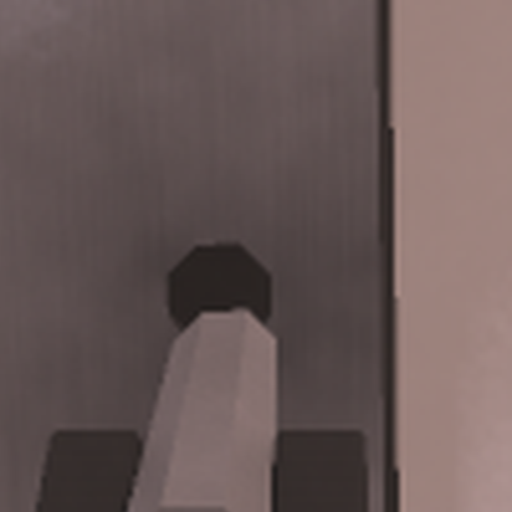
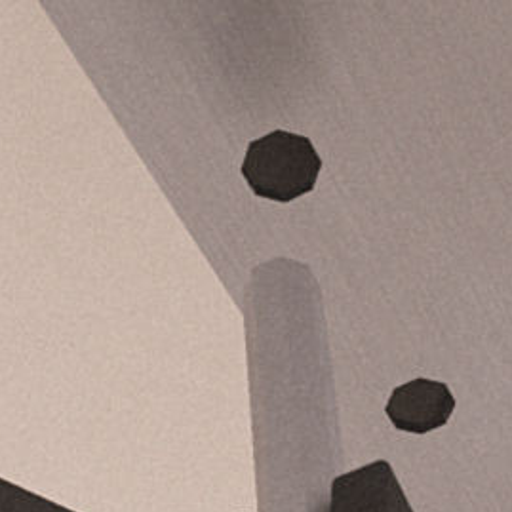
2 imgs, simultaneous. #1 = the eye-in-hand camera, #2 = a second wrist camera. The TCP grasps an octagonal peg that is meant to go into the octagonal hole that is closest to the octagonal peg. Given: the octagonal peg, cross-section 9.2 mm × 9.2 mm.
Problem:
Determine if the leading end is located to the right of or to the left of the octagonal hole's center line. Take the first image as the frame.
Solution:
right

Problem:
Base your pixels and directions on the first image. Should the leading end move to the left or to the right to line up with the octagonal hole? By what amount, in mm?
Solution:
left, 1.6 mm

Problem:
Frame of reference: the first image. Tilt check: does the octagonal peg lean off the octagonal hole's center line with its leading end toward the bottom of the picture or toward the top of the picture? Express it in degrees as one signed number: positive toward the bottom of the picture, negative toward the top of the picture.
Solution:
+1
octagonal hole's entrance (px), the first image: (219, 296)
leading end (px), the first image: (226, 362)
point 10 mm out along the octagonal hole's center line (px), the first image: (215, 314)
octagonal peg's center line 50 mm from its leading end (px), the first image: (205, 498)
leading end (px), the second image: (281, 290)
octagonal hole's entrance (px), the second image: (281, 166)
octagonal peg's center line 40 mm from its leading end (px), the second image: (303, 501)
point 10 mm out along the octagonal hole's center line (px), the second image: (285, 203)
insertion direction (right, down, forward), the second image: [-0.10, -0.68, 0.72]
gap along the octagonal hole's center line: 30.5 mm
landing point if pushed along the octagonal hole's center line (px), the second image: (269, 168)
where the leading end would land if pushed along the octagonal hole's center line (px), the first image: (235, 301)

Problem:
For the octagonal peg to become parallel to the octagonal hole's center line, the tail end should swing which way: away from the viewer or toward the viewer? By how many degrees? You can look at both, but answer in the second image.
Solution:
toward, 1 degree

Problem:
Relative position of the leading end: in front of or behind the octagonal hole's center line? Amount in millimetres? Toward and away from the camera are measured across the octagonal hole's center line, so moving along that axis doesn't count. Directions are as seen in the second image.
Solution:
behind, 0.1 mm
